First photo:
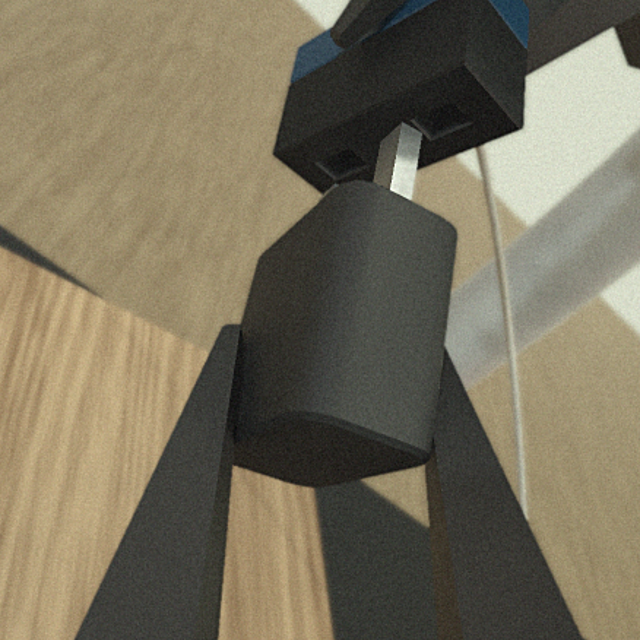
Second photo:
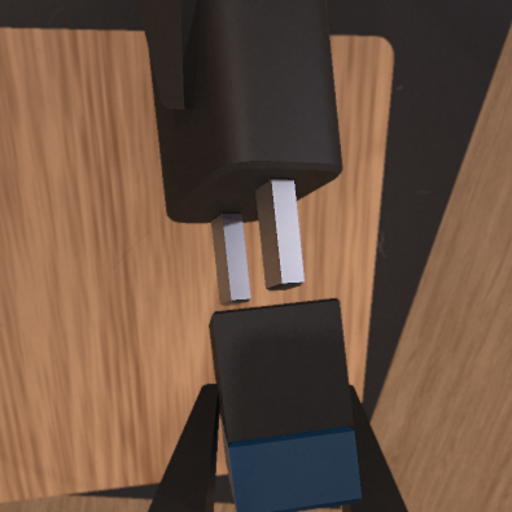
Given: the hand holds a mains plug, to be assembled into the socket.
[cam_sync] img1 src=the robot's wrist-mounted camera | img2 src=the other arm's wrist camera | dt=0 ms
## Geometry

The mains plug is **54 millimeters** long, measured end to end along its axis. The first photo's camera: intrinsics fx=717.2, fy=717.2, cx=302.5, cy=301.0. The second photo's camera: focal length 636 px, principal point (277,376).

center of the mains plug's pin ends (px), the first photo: (366,166)
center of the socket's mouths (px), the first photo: (388,144)
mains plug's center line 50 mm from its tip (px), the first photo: (313,432)
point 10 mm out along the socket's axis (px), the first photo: (382,190)
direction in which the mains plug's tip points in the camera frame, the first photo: [0.20, -0.87, 0.44]
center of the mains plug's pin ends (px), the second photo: (258,296)
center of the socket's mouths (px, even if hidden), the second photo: (261,312)
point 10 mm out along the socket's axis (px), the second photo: (254,254)
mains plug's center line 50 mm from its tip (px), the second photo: (228,12)
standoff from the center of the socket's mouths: 3.1 mm
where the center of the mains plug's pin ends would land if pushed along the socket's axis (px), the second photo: (260,313)
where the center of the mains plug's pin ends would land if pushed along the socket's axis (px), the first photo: (368,152)

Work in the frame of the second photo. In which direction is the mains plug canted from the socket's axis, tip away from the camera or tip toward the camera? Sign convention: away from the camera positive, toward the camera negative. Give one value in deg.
-1

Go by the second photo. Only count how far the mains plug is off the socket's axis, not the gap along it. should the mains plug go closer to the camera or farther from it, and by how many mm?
closer to the camera, 4.5 mm

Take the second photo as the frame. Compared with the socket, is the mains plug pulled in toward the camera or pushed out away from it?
Pushed out

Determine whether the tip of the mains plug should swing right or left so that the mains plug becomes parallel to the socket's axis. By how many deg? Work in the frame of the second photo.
right, 1°

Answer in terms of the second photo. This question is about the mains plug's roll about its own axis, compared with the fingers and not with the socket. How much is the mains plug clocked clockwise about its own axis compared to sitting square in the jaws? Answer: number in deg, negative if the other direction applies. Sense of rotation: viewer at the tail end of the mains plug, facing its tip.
30

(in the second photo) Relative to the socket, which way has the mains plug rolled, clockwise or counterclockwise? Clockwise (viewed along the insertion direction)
counterclockwise

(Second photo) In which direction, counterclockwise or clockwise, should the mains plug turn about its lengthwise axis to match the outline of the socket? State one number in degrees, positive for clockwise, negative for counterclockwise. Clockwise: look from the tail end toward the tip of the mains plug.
19

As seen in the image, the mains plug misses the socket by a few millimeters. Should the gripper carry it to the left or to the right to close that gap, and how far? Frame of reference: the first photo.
To the right, 3.3 mm

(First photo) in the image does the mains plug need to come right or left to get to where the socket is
right
